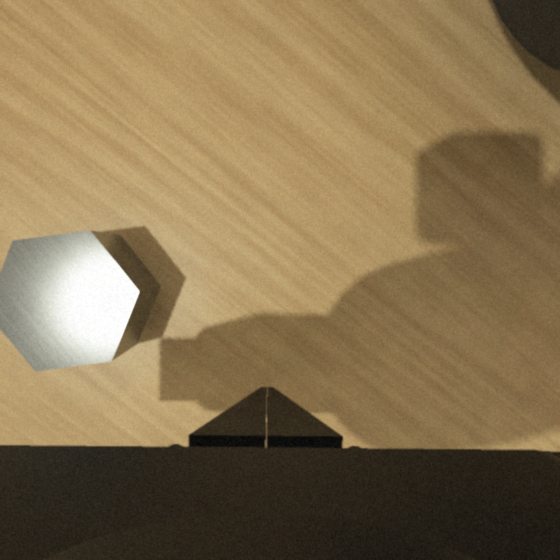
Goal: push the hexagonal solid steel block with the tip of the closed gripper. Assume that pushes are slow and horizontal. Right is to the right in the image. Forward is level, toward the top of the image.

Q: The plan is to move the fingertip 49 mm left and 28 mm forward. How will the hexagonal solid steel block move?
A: It slides along with almost no turn.

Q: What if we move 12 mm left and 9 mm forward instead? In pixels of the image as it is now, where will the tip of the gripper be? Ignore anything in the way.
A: (233, 369)

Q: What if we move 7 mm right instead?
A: (285, 393)

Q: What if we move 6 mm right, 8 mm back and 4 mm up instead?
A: (282, 419)
